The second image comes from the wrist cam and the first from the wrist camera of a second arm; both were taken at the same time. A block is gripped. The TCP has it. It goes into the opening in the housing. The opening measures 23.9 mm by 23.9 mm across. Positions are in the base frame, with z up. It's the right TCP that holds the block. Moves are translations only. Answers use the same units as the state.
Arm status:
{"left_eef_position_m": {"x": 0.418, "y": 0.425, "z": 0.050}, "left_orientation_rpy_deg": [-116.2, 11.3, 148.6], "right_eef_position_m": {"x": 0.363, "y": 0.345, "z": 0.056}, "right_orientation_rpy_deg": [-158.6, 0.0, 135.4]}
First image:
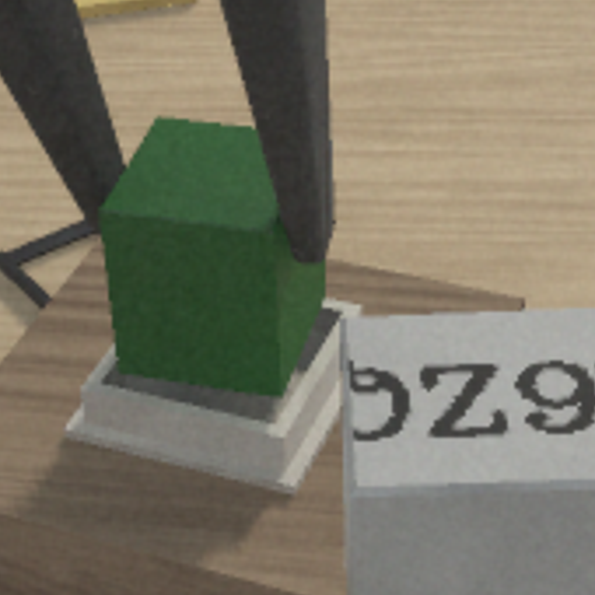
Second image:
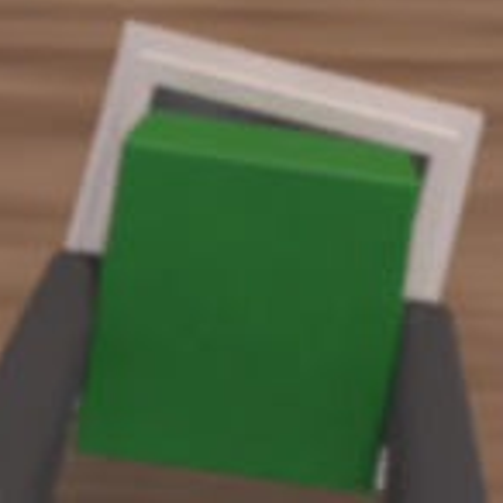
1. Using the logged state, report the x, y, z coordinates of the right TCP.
{"x": 0.363, "y": 0.345, "z": 0.056}
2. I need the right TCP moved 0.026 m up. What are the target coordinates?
{"x": 0.363, "y": 0.345, "z": 0.082}
